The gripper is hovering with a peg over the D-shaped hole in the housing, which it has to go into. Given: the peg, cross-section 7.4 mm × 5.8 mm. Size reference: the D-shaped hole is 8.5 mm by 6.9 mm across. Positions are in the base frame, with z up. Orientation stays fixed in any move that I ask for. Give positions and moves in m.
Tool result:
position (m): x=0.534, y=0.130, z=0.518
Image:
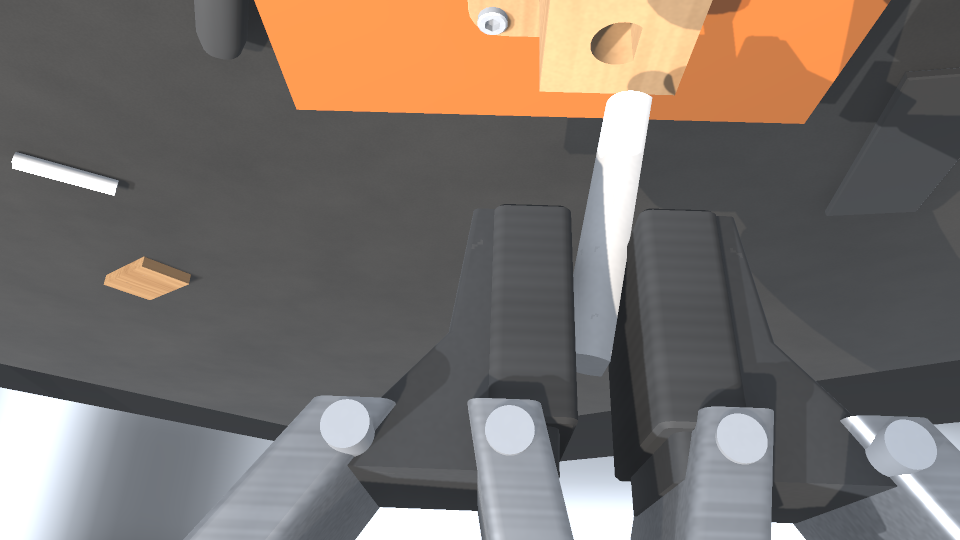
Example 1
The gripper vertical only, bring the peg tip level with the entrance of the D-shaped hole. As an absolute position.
x=0.534, y=0.130, z=0.507
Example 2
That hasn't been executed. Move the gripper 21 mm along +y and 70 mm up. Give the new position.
x=0.534, y=0.151, z=0.588
